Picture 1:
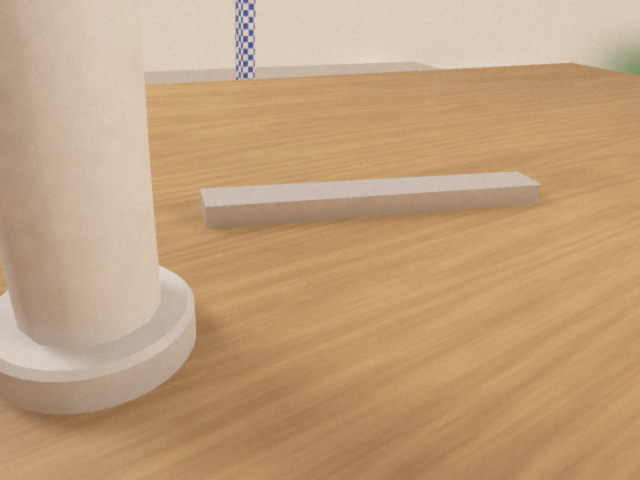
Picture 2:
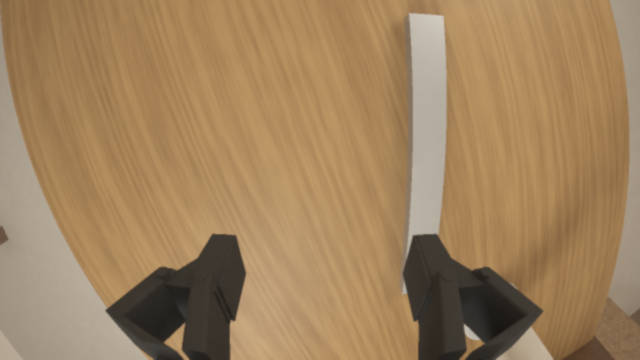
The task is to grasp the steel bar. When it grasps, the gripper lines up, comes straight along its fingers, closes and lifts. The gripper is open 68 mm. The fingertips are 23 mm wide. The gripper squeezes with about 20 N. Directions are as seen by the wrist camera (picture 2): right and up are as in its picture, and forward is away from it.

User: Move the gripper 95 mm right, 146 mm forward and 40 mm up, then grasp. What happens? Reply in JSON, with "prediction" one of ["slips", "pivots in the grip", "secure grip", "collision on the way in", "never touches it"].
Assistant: {"prediction": "secure grip"}

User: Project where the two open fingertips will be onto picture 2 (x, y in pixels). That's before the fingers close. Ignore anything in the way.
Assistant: (389, 169) and (456, 170)

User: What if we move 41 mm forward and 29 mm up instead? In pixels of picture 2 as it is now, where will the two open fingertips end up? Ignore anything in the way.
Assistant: (260, 183) and (386, 183)

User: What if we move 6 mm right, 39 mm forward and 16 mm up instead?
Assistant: (269, 209) and (397, 208)

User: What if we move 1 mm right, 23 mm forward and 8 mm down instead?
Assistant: (257, 259) and (395, 259)
